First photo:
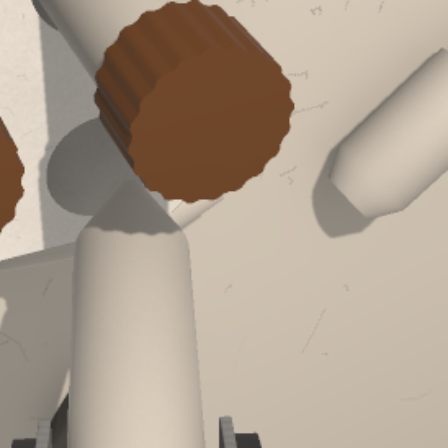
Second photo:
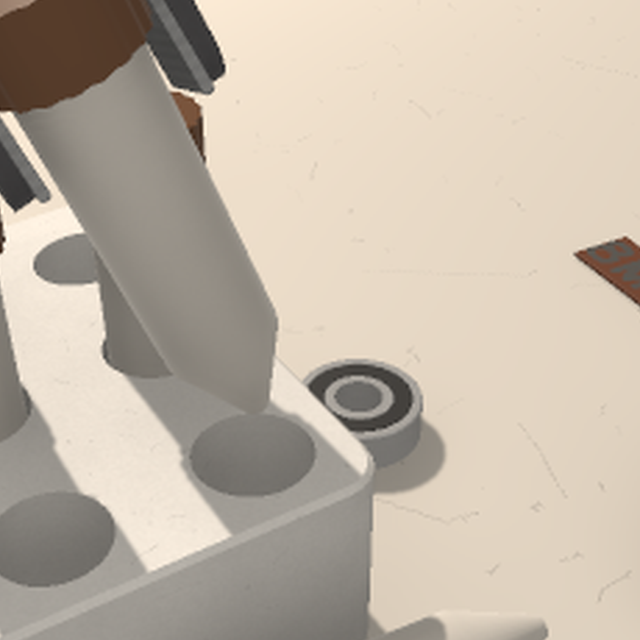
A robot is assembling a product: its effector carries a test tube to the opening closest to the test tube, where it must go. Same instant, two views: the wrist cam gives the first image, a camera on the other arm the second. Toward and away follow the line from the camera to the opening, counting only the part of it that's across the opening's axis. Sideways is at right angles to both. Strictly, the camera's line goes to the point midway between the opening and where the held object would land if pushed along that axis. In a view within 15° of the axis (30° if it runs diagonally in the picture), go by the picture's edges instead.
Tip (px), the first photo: [130, 190]
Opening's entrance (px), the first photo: [102, 166]
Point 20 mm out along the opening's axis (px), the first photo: [145, 234]
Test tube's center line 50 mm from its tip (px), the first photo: [135, 419]
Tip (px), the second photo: [255, 402]
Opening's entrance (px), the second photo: [252, 453]
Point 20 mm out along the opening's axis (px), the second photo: [246, 353]
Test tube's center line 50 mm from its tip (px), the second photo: [127, 165]
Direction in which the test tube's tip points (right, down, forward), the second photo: [0.29, 0.50, 0.82]
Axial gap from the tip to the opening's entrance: 9.2 mm
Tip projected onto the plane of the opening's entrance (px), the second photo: [258, 447]
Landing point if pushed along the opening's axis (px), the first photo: [111, 160]
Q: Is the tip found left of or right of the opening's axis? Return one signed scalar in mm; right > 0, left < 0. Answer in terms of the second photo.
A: 1.0
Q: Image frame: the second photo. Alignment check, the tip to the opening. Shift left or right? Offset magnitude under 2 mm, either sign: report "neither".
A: neither
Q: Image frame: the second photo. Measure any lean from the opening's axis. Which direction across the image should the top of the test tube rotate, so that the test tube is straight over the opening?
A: Right
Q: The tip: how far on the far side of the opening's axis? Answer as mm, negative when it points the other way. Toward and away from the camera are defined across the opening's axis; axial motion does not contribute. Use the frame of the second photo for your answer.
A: 1.5
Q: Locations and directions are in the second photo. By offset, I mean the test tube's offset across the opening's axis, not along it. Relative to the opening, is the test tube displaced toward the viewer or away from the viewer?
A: Away from the viewer
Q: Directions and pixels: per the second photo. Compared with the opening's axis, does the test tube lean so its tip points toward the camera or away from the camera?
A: Away
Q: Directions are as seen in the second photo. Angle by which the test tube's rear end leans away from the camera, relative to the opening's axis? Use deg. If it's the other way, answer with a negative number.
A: -10
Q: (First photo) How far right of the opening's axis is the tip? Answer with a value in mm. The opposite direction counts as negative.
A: 1.7
